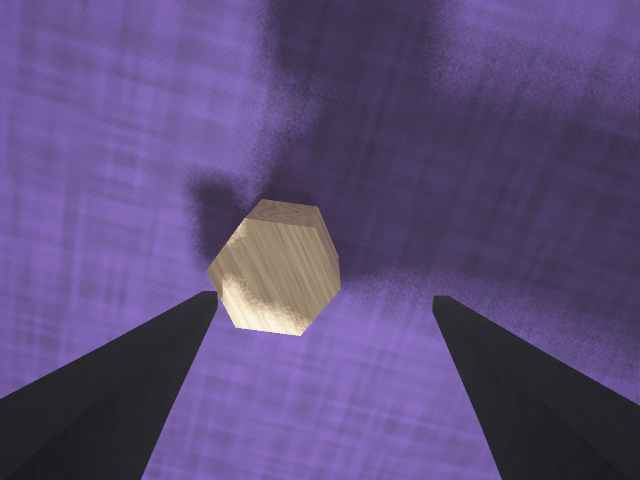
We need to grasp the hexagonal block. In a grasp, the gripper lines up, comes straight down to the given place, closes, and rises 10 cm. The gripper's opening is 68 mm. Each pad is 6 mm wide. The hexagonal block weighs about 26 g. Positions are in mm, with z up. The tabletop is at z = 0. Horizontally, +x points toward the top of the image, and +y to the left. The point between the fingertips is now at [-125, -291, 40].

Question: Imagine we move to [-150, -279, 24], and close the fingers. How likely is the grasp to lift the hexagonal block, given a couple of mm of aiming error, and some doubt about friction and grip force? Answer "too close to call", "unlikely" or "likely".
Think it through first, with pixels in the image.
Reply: Open fingertips: [203, 340] and [384, 343]
Their height above the table: 24 mm
Way in: clear.
Between the pads: nothing. They close 5 mm to the side of it.
Answer: unlikely

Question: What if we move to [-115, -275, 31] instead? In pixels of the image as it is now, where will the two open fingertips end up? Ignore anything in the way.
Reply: [174, 256] and [378, 260]

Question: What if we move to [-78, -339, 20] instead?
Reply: [369, 141] and [577, 143]

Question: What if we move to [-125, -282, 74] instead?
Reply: [138, 360] and [430, 366]

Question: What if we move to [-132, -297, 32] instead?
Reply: [243, 306] and [442, 310]

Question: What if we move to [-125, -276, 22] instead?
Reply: [189, 276] and [376, 279]

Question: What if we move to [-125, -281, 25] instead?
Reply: [201, 279] and [393, 283]
